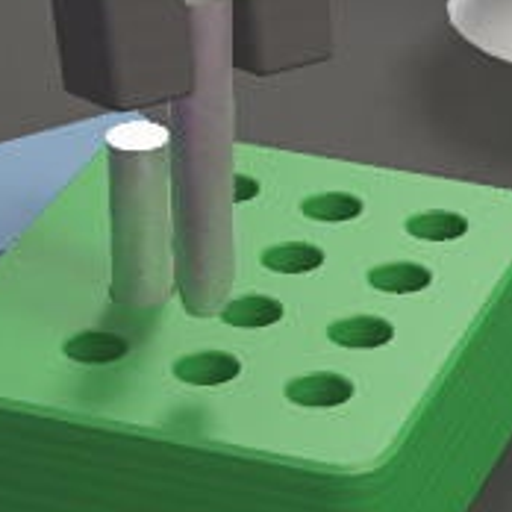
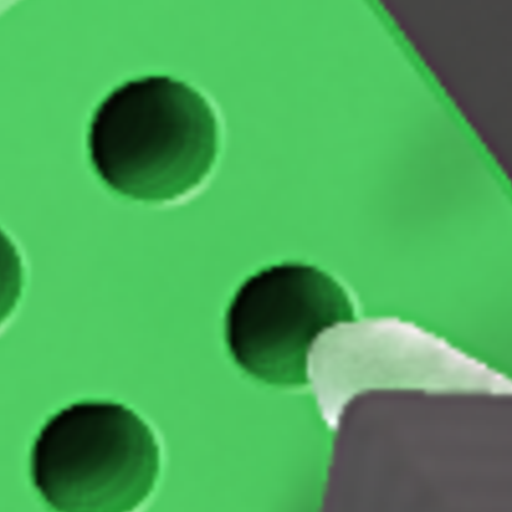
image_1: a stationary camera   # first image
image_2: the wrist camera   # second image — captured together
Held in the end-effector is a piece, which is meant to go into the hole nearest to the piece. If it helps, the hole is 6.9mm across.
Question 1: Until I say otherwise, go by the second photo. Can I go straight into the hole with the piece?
Yes. It's lined up and straight, so push it straight in.
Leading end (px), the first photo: (204, 307)
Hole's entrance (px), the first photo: (205, 367)
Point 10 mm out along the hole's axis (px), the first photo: (204, 285)
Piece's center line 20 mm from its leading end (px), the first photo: (201, 138)
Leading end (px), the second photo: (349, 363)
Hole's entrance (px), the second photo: (293, 327)
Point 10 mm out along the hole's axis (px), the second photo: (371, 376)
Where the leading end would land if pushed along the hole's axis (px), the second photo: (293, 327)
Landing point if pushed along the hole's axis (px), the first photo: (205, 366)
